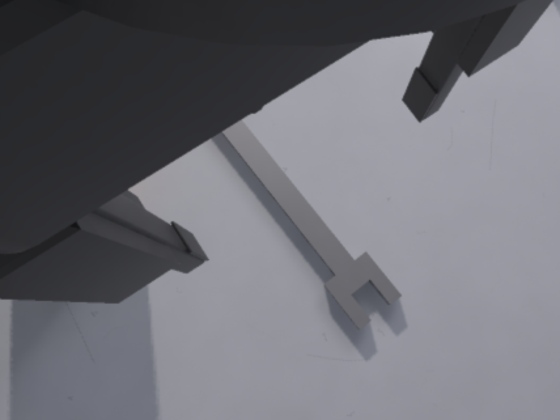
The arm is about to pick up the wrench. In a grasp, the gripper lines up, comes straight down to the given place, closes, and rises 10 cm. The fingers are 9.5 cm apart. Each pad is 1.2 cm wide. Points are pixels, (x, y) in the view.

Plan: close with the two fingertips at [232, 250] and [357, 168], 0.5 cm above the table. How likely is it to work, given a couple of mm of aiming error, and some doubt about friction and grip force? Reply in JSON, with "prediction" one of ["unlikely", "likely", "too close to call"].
{"prediction": "likely"}
